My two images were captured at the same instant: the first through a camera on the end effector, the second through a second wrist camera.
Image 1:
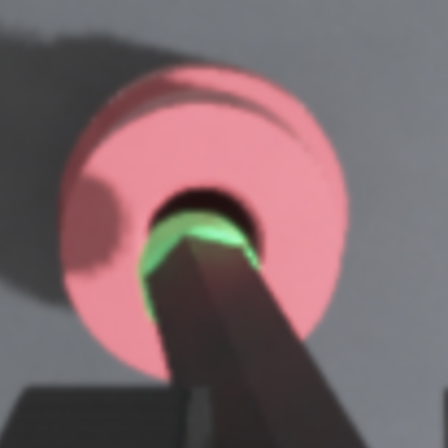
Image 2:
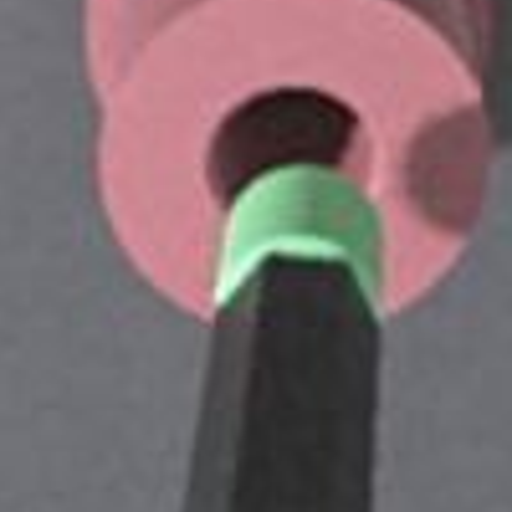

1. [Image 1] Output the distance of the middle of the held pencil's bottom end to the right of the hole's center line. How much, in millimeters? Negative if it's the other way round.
-0.6
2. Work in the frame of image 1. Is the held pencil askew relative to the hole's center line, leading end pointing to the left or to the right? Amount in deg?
4 deg left
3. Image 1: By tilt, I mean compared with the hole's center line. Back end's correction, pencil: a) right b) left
b
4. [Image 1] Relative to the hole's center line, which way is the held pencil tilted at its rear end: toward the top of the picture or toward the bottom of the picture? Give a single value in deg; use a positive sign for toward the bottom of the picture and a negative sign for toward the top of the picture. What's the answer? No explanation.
0
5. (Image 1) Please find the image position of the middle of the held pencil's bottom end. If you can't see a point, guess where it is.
(193, 267)
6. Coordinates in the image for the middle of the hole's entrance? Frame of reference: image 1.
(201, 244)
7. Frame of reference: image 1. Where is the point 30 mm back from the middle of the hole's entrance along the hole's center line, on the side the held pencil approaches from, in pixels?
(198, 297)
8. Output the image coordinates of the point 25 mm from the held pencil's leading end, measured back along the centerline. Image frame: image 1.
(214, 318)
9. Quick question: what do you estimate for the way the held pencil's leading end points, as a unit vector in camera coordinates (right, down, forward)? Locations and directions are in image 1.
[-0.11, -0.02, 0.99]
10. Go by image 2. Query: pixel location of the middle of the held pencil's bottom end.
(307, 231)
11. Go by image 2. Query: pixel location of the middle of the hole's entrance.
(294, 164)
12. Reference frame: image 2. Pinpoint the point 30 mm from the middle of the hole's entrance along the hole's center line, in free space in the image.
(307, 382)
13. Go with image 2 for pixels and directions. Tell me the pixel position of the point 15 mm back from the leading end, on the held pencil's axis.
(295, 344)
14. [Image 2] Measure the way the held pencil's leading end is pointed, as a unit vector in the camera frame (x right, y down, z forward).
[0.11, -0.50, 0.86]
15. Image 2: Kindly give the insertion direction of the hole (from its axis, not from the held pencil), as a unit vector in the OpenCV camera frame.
[0.04, -0.50, 0.87]
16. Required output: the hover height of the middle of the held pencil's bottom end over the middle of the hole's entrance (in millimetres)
11.4
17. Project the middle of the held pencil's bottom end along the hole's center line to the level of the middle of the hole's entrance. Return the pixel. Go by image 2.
(302, 157)
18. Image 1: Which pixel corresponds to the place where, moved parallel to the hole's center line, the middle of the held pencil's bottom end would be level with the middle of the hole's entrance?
(195, 249)
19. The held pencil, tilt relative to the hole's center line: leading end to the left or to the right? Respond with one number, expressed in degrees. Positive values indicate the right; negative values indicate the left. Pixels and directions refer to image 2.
4
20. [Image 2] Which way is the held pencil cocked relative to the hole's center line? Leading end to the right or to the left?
Right
